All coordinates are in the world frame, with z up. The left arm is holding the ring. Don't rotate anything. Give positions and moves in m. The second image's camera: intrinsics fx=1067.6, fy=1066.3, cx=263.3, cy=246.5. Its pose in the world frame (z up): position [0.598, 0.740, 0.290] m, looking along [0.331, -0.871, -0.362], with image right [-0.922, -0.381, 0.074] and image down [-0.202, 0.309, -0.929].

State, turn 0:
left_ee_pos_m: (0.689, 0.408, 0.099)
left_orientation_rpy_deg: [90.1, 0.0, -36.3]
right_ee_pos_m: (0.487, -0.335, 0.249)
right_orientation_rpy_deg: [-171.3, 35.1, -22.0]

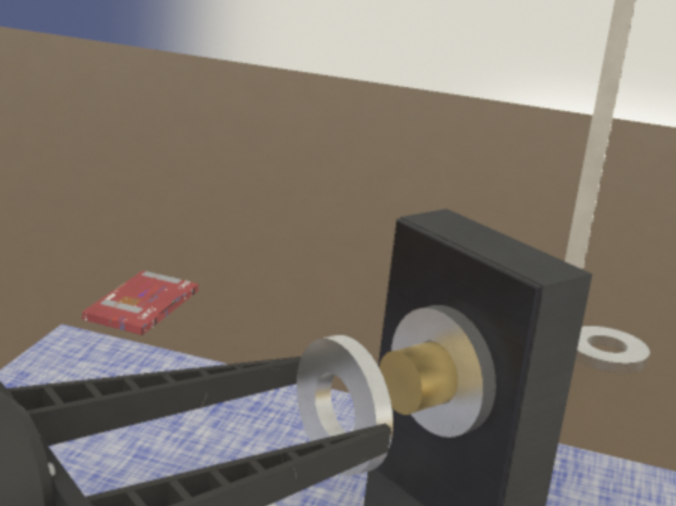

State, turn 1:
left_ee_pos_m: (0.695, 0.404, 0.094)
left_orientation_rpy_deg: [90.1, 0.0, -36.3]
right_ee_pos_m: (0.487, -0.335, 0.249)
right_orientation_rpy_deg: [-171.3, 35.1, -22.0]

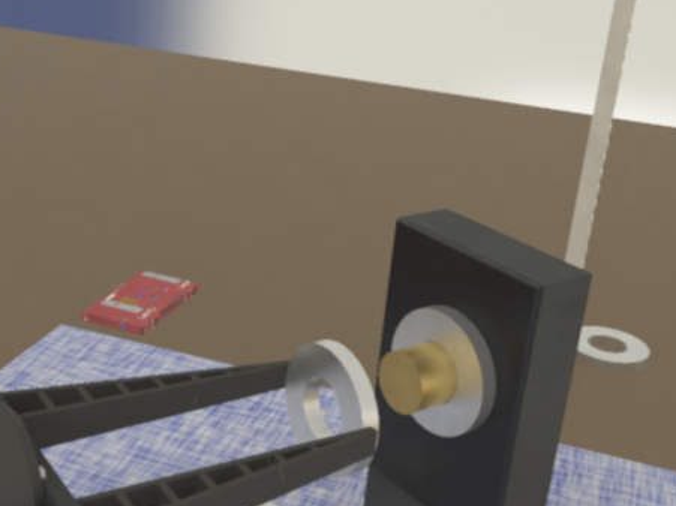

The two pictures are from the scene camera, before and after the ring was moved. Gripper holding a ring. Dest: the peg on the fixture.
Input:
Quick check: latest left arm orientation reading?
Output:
[90.1, 0.0, -36.3]
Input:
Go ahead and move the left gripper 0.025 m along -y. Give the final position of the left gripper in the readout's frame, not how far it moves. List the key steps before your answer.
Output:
Now at (0.695, 0.404, 0.094)
Move by (0.000, -0.025, 0.000)
x: 0.695 + 0.000 = 0.695
y: 0.404 - 0.025 = 0.379
z: 0.094 + 0.000 = 0.094
Answer: (0.695, 0.379, 0.094)
